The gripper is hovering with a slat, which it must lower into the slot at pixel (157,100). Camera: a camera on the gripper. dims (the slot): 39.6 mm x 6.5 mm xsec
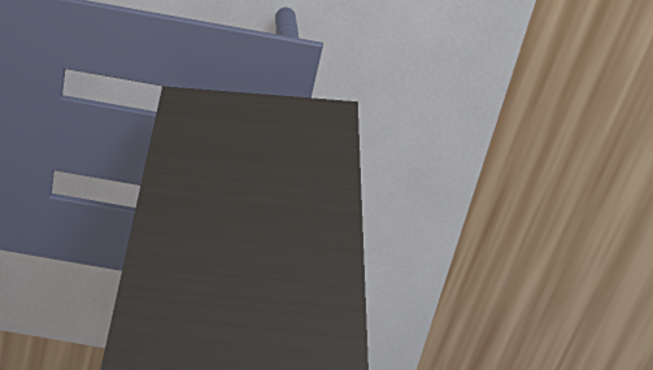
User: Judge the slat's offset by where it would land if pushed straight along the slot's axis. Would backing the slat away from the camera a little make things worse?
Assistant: No

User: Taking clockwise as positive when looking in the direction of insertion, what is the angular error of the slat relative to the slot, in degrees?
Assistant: -7.4°

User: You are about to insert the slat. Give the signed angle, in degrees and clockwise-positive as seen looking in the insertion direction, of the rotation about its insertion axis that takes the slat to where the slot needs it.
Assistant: +7.4°

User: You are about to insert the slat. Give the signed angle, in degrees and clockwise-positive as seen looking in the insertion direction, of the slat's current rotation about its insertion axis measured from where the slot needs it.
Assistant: -7.4°

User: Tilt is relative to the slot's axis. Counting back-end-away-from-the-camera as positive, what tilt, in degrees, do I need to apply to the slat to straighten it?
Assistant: -23.2 degrees

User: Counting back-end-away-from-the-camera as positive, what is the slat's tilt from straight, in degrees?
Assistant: 23.2 degrees

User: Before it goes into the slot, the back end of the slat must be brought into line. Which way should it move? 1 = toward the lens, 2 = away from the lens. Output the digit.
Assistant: 1

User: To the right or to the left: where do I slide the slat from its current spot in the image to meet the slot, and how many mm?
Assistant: To the left, 19.9 mm

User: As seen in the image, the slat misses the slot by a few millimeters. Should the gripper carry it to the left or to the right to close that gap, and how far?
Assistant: To the left, 19.9 mm

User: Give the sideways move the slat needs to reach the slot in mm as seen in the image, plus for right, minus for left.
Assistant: -19.9 mm
